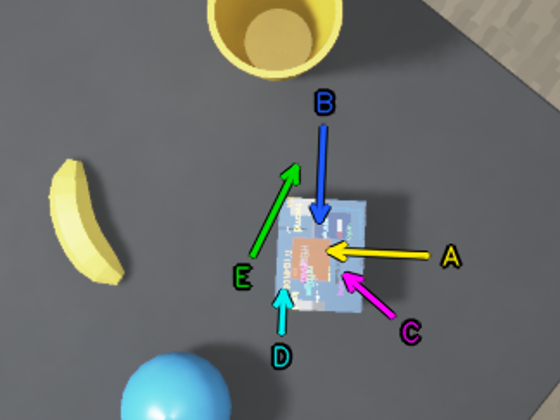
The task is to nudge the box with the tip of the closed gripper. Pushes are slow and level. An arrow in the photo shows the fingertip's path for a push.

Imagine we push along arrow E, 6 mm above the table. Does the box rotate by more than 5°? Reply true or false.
true
